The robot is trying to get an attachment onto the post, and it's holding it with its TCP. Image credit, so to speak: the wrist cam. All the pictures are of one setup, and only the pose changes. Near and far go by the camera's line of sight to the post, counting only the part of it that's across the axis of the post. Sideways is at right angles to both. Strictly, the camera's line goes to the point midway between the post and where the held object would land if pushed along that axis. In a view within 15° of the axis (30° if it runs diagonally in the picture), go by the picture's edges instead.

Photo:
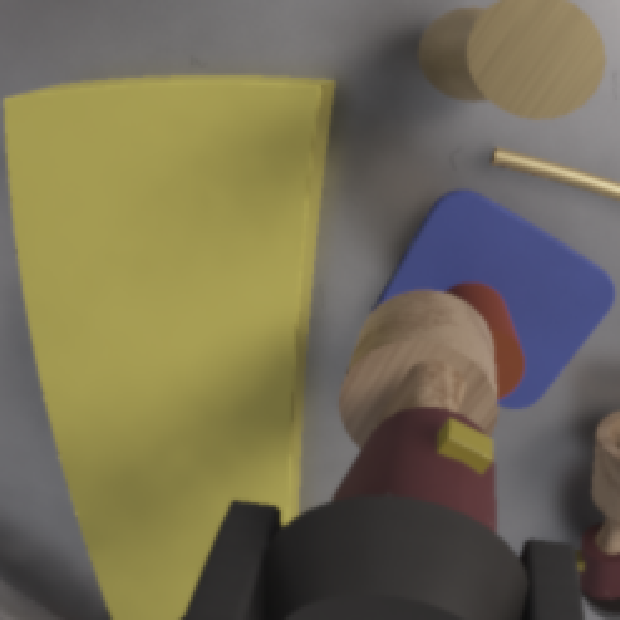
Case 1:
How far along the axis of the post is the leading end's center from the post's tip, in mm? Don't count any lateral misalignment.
6.2 mm

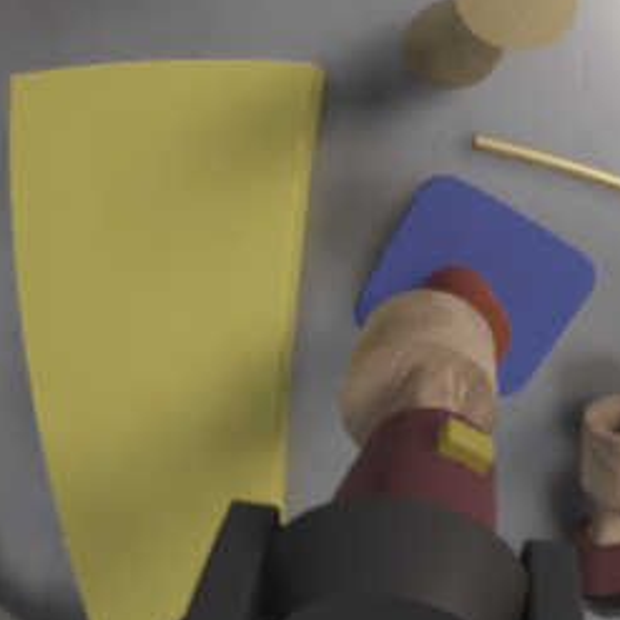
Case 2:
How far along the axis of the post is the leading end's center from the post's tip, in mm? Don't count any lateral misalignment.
11.5 mm

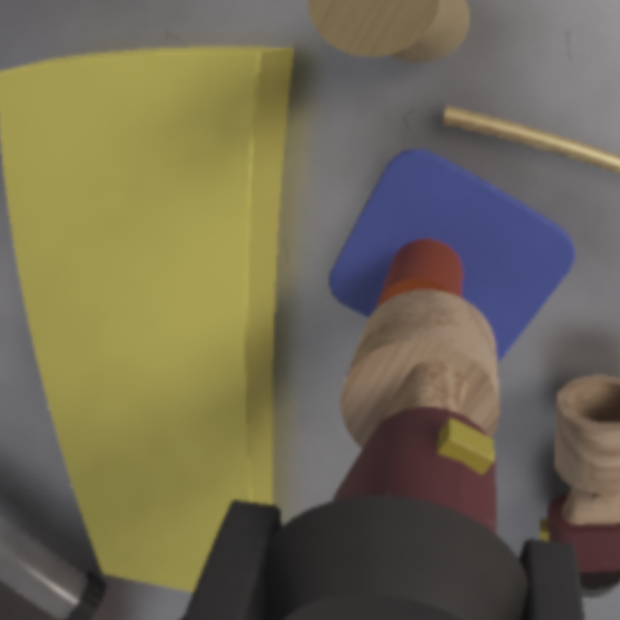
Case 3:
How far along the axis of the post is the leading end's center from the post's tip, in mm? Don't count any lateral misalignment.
15.3 mm

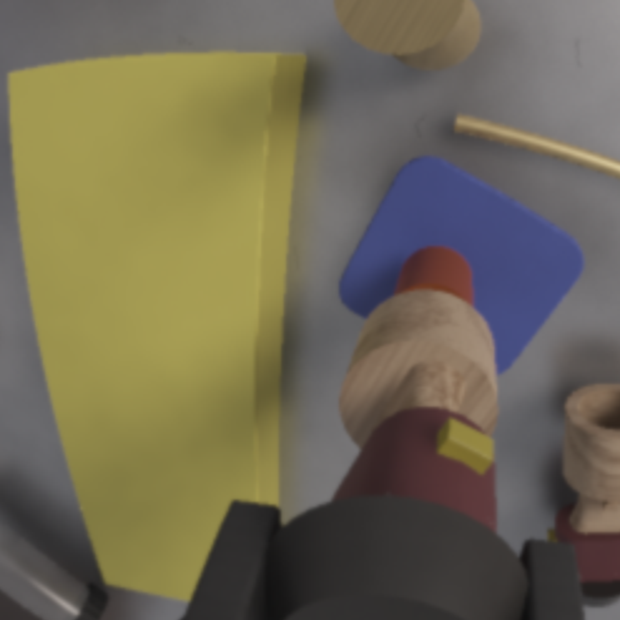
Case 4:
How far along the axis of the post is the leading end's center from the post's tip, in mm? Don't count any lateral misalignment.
15.0 mm

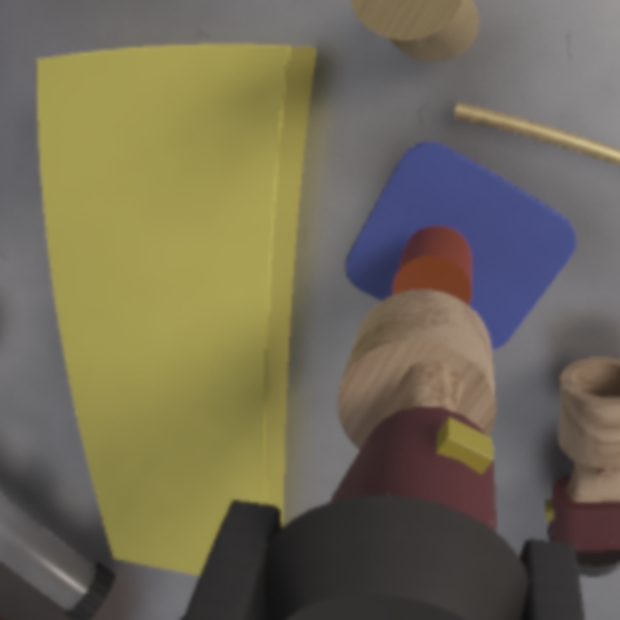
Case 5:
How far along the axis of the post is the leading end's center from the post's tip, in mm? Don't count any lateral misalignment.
28.0 mm

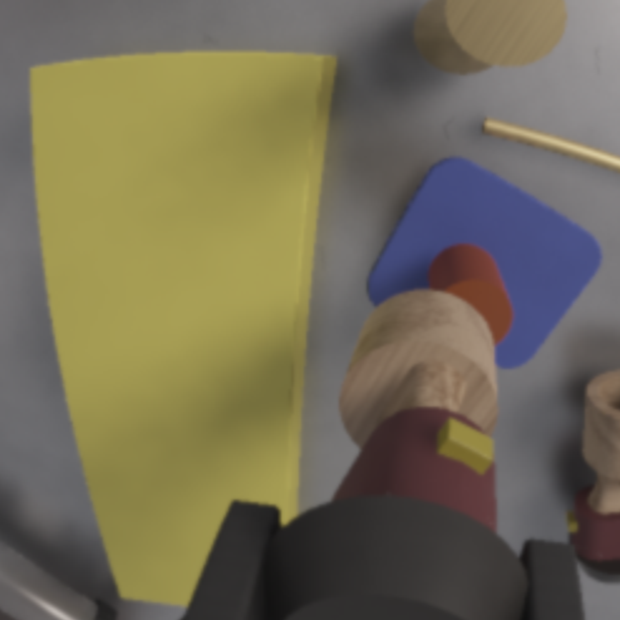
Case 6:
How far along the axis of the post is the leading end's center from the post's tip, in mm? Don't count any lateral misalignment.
20.4 mm

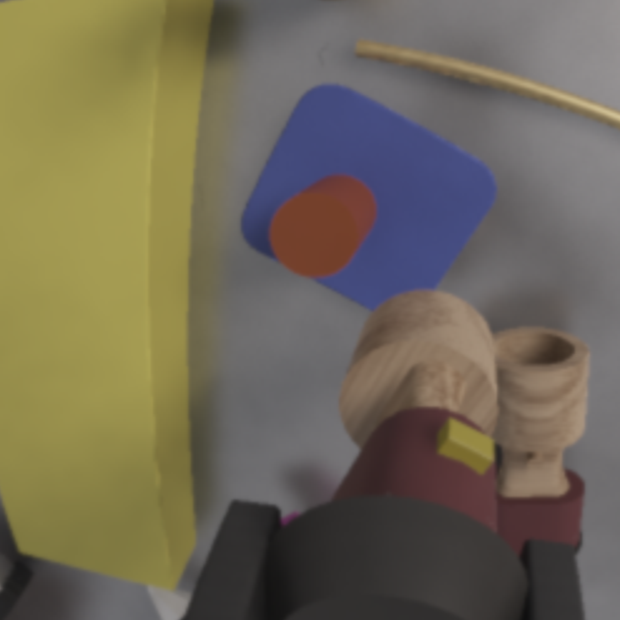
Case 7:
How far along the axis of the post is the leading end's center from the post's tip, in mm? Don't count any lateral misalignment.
11.1 mm

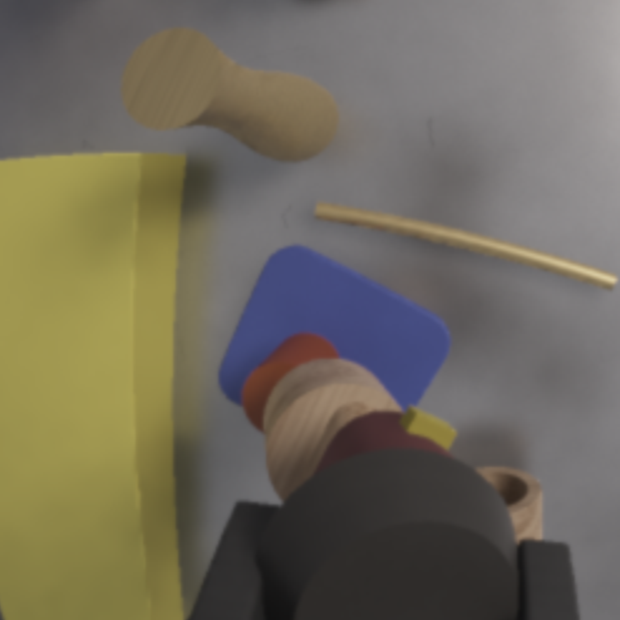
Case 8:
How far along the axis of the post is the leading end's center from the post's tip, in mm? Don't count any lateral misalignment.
8.2 mm
